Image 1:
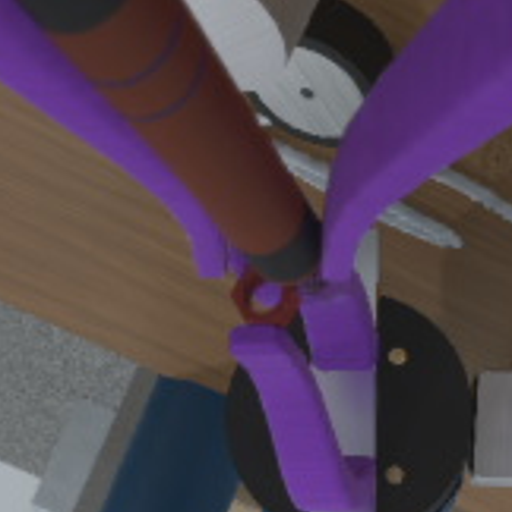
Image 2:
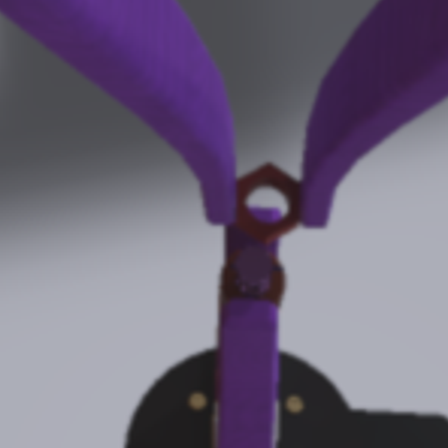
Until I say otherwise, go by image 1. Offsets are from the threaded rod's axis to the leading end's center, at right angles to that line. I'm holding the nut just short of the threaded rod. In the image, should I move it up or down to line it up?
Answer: up

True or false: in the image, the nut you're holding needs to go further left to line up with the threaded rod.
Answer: False
